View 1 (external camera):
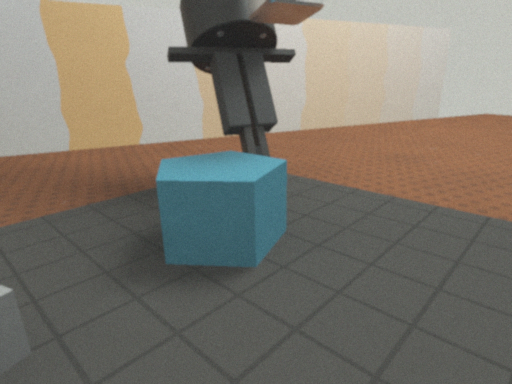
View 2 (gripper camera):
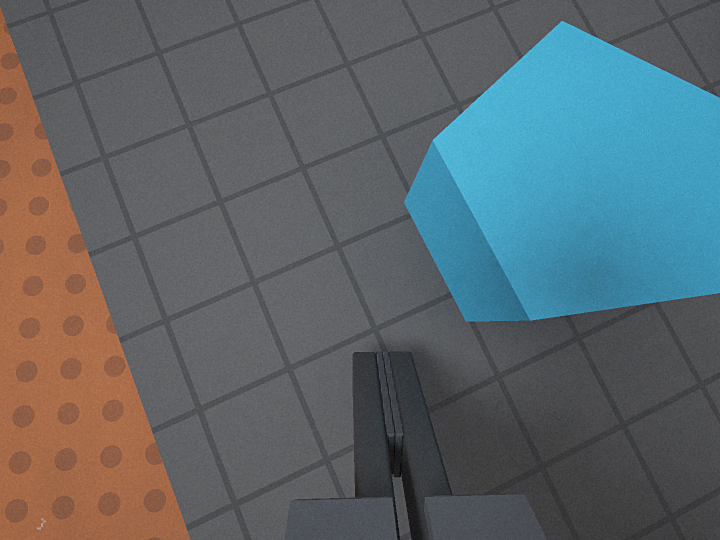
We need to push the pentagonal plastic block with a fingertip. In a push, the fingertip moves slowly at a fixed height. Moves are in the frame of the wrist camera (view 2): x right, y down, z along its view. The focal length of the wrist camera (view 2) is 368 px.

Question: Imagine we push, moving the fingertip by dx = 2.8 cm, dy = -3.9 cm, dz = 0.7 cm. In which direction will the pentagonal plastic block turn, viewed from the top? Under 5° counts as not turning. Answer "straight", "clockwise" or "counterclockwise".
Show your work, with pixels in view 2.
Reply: The push goes from [381, 369] to [469, 238].
In view 2, it goes mostly up.
The center of mass is at [547, 201]. Projected to the push's height, it's at [526, 214].
The push's line passes left of the center of mass.
Pushing up, left of the center of mass, turns it clockwise.
Answer: clockwise
